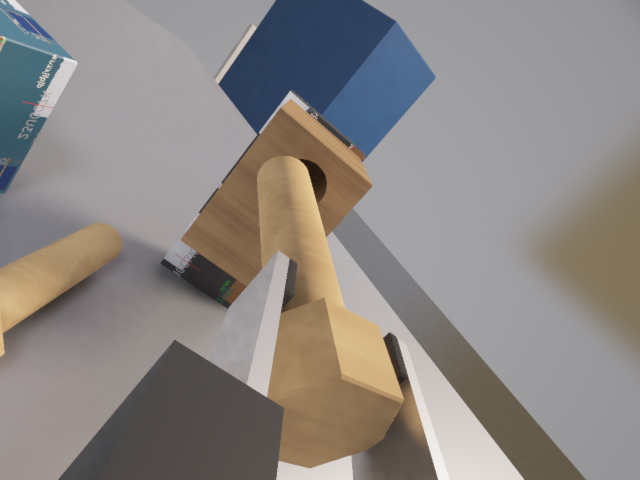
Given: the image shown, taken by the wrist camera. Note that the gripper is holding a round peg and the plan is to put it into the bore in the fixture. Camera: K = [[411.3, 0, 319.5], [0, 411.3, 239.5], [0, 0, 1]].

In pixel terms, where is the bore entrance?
(301, 184)
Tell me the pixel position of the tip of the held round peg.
(282, 177)
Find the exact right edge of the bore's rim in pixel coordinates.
(326, 184)
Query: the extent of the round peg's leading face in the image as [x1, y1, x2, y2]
[262, 158, 302, 194]
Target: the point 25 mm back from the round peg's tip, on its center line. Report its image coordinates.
(289, 215)
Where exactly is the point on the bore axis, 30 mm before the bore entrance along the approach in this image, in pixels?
(297, 209)
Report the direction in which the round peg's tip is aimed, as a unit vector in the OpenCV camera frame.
[-0.15, -0.59, 0.79]
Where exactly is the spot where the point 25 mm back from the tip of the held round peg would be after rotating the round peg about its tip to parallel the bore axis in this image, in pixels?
(275, 196)
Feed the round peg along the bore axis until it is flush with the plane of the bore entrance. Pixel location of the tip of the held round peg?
(284, 173)
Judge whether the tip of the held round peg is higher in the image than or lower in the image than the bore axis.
higher
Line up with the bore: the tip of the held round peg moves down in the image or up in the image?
down
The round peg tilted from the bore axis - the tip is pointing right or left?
left
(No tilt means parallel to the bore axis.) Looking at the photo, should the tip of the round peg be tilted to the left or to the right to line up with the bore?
To the right.
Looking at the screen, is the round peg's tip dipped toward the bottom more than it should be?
No
